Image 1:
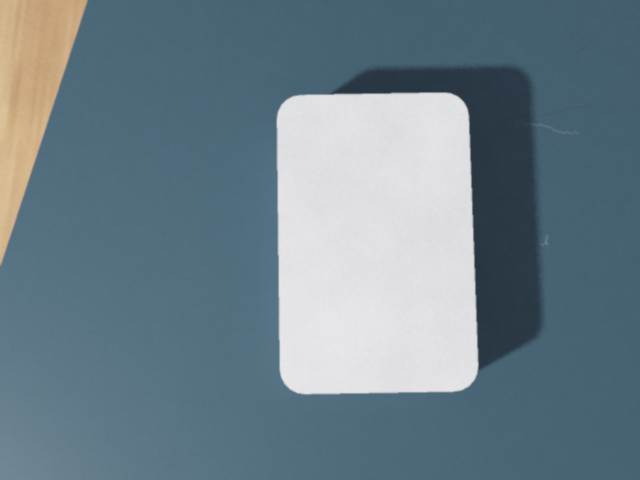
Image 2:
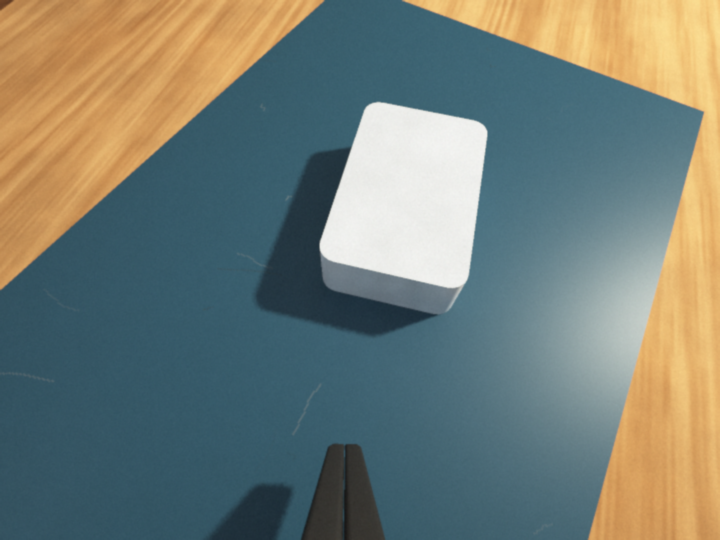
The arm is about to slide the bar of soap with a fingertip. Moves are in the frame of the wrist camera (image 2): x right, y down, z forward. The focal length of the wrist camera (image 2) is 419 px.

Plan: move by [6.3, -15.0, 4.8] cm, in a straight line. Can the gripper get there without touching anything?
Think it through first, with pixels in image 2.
Path of the gripper's tip: [344, 448] to [490, 63]
Height above the table: 2.3 cm to 5.3 cm
Nothing is in the way.
Answer: Yes.

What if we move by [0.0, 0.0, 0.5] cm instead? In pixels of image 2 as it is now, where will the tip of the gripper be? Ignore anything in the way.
[345, 442]

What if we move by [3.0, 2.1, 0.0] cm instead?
[435, 513]
